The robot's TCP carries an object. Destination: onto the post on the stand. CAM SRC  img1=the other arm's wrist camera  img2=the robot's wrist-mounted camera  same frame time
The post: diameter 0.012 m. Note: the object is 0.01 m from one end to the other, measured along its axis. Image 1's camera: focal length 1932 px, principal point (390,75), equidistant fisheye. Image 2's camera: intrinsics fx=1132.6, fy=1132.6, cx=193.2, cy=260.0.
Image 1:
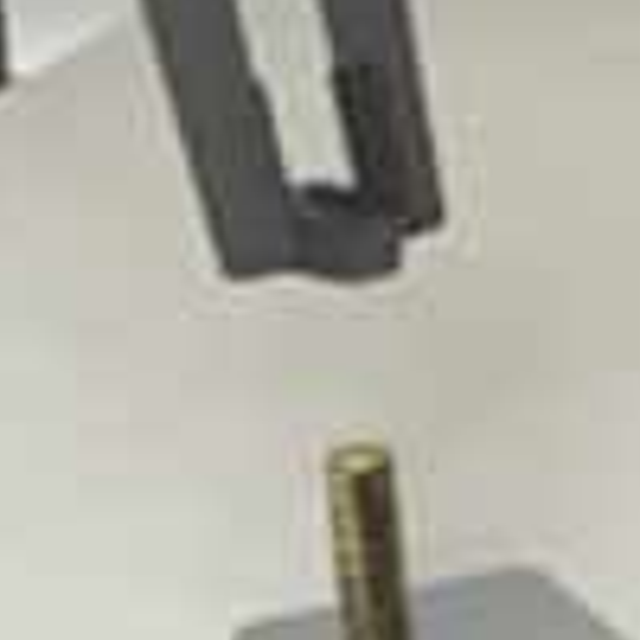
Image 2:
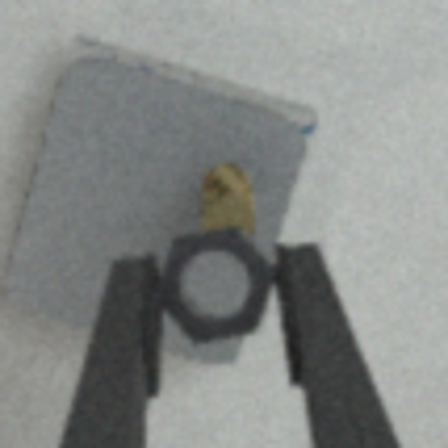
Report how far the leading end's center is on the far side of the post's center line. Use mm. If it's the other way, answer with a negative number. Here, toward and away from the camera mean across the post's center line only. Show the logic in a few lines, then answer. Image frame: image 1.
Leading end at (332,262), post at (359,452)
Gap along the axis ≈ 30.3 mm
Pushed straight on, it lands at (349,443)
Its miss has a component of 10.7 px away from the camera
Scale that way ≈ 2.02 px/mm
Offset = 10.7 / 2.02 = 5.3 mm
=> 5.3
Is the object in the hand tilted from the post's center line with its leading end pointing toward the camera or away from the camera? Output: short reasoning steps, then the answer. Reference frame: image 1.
If it were straight, the object would be seen about 77° from end-on
It's seen about 71° from end-on
Its back end leans 77 - 71 = 6° toward the camera, so its leading end points away from the camera
=> Away
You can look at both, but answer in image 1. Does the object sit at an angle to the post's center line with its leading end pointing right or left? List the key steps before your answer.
Leading end at (332,262)
10 mm back along its center line: (340,202)
If it were straight, that would be at (326,200)
The difference has a component of 13.9 px right
At about 6.4 px/mm, that's 13.9 / 6.4 = 2.2 mm
Its back end leans asin(2.2 / 10) = 13° that way, so its leading end points left
=> Left
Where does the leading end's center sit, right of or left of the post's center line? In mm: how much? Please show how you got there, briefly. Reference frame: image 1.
Leading end at (332,262), post at (359,452)
Gap along the axis ≈ 30.3 mm
Pushed straight on, it lands at (349,443)
Its miss has a component of 8.2 px left
Scale that way ≈ 6.26 px/mm
Offset = 8.2 / 6.26 = 1.3 mm
=> 1.3 mm left
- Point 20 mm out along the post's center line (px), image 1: (347,332)
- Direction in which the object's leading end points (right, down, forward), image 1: [-0.14, 0.96, 0.23]
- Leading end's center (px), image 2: (220,282)
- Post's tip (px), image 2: (228,222)
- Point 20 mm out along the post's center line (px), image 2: (230,243)
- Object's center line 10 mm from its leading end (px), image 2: (214,285)
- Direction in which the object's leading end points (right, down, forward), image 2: [0.14, -0.02, 0.99]
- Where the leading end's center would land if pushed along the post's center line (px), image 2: (219,246)
